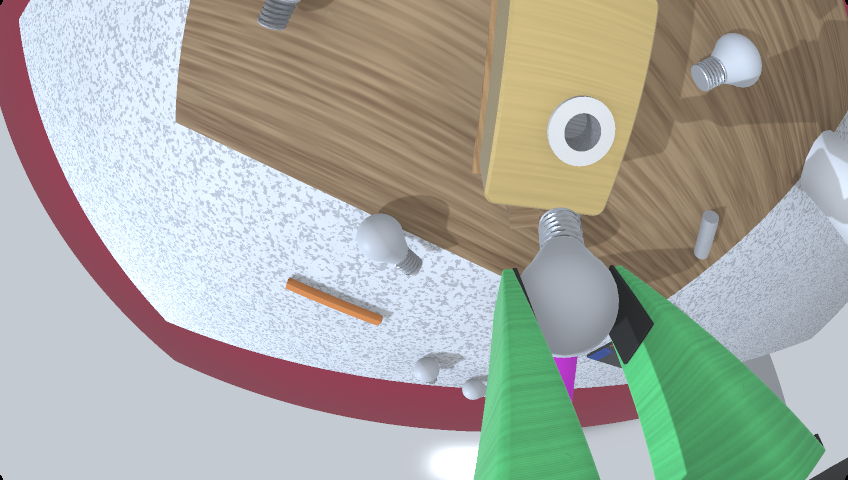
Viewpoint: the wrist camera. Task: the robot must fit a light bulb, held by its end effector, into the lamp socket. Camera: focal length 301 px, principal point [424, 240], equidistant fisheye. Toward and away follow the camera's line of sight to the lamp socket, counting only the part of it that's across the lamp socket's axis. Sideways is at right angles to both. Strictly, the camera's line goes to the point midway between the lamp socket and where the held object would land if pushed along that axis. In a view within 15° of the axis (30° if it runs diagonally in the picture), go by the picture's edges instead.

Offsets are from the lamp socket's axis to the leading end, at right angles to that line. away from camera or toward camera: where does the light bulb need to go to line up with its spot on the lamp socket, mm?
toward camera, 9.0 mm
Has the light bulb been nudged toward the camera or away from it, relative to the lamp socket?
Away from it
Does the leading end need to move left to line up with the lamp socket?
No
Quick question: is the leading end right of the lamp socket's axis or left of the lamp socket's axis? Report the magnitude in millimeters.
Left, 24.6 mm
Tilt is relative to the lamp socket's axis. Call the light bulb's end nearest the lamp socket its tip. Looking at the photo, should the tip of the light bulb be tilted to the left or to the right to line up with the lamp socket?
To the left.
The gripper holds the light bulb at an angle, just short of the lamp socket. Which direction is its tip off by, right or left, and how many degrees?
Right, 11 degrees
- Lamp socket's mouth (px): [583, 132]
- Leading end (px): [559, 223]
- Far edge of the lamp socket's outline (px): [592, 147]
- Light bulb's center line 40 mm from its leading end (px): [566, 336]
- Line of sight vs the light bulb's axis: 40 degrees
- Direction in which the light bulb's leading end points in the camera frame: [0.26, -0.68, 0.69]
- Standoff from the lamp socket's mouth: 22.6 mm
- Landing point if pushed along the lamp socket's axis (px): [543, 188]
